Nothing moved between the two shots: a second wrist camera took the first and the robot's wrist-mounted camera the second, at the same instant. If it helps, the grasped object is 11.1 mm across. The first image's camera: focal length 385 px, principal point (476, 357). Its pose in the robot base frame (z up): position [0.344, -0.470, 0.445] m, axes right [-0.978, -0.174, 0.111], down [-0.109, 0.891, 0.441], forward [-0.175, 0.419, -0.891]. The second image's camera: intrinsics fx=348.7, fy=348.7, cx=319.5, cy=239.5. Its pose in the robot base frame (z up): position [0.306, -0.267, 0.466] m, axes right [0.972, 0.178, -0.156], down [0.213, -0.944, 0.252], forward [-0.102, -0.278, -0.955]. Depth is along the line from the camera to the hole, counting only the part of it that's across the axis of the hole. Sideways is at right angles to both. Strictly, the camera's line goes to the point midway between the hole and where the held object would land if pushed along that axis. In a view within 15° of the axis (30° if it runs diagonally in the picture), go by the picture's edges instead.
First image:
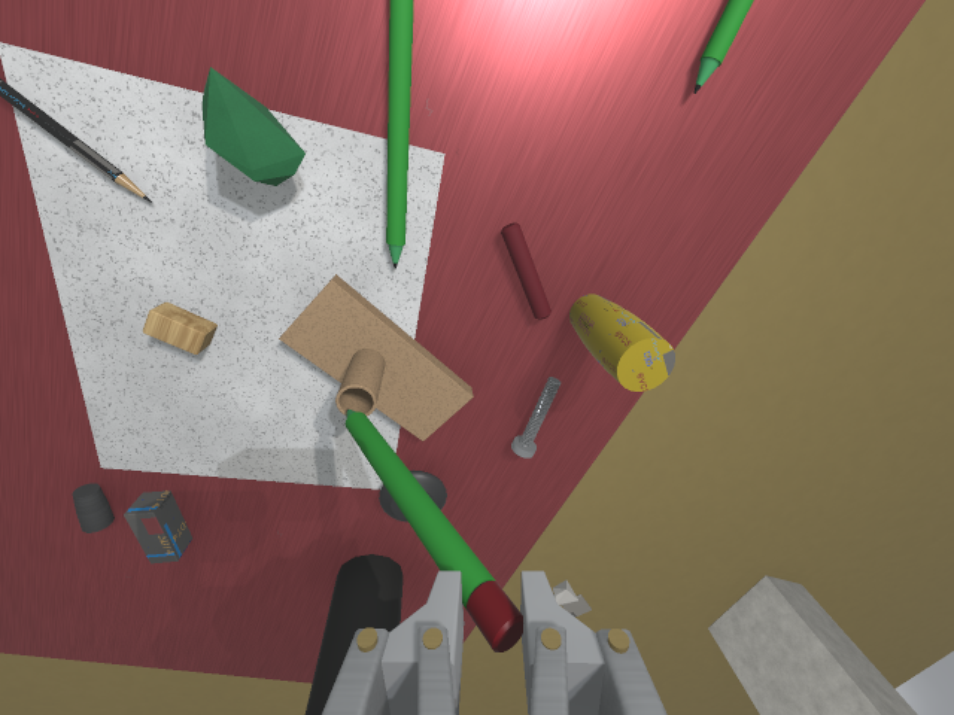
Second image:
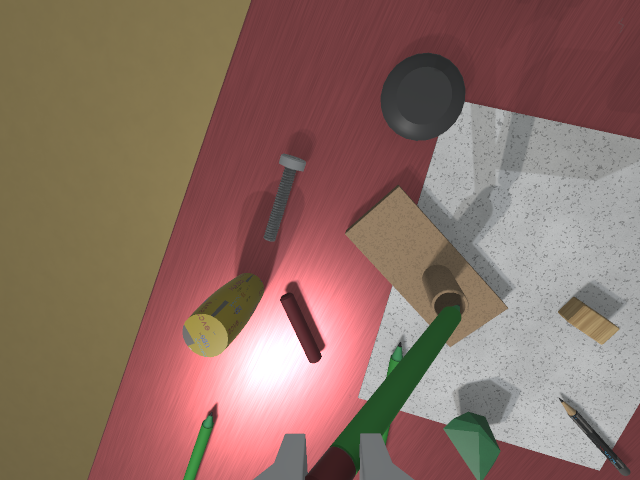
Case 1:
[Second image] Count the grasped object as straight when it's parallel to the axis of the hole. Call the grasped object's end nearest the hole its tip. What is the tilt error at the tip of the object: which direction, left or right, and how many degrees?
Right, 25.7°

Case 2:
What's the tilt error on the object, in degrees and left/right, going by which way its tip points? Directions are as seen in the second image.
25.7° right
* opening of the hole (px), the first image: (356, 402)
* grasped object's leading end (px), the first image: (347, 409)
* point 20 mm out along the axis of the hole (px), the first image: (349, 424)
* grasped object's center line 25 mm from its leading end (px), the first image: (363, 431)
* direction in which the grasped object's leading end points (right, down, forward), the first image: [-0.56, -0.32, 0.76]
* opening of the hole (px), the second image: (450, 306)
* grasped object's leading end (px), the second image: (459, 305)
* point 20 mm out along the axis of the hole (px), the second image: (457, 322)
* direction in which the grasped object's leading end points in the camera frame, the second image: [0.60, -0.25, 0.76]
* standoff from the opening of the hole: 2.7 mm
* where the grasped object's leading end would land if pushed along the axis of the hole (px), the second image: (458, 303)
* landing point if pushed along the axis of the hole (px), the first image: (348, 406)
